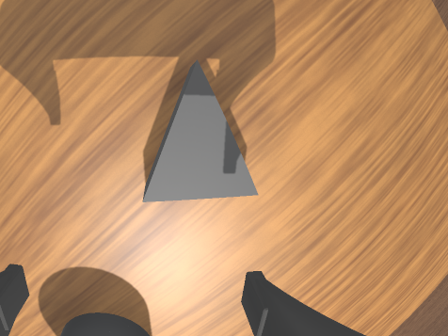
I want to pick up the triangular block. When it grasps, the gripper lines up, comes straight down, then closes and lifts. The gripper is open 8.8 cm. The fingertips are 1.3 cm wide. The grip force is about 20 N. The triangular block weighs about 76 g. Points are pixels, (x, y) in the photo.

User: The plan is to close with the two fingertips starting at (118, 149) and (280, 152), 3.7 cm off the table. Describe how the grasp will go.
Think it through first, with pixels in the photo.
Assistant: Way in: clear.
Between the pads: nothing. They close 0.3 cm short of it.
Answer: The fingers miss it, and close on air.
